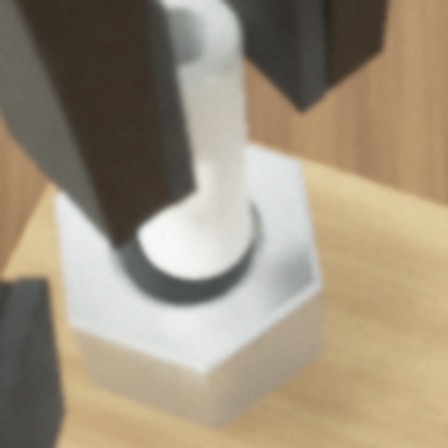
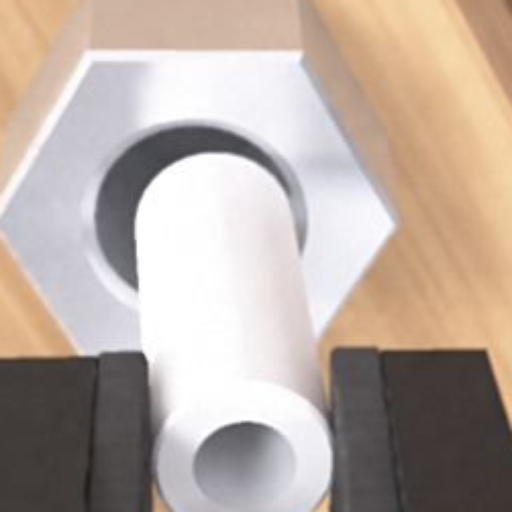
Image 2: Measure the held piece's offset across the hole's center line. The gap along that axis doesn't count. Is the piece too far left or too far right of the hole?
right
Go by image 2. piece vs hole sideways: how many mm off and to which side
1.1 mm, right
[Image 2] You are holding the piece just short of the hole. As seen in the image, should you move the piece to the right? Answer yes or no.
No
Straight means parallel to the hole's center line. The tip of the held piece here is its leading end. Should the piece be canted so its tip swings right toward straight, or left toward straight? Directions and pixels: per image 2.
Right
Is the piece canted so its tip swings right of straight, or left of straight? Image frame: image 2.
Left
